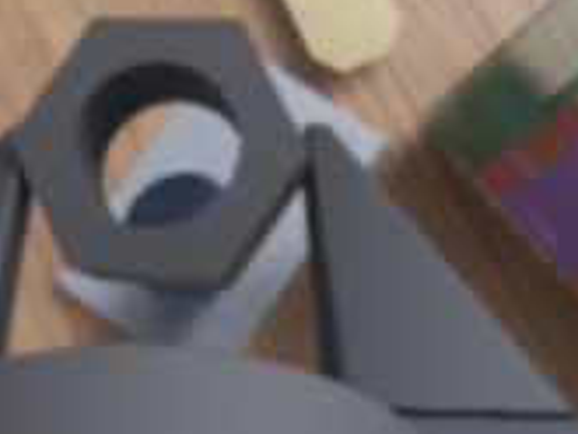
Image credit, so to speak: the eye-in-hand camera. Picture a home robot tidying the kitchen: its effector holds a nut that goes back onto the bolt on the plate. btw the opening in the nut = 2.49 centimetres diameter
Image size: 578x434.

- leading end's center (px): [174, 174]
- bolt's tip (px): [185, 235]
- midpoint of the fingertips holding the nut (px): [166, 143]
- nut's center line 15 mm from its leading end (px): [159, 152]
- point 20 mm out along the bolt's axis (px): [182, 223]
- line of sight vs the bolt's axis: 6°

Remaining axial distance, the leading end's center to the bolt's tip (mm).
Unclear when looking along the axis: probably 1 to 16 mm. A look from the side would help.
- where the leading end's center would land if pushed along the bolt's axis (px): [175, 179]

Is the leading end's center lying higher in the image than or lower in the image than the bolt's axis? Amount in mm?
higher, 10 mm

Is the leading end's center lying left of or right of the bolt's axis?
left

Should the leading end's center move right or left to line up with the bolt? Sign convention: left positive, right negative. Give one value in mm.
-2

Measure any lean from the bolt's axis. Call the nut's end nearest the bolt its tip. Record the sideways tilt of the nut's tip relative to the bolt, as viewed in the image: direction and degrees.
Right, 6°

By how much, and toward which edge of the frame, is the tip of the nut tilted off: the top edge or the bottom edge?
3° toward the bottom edge
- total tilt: 7°
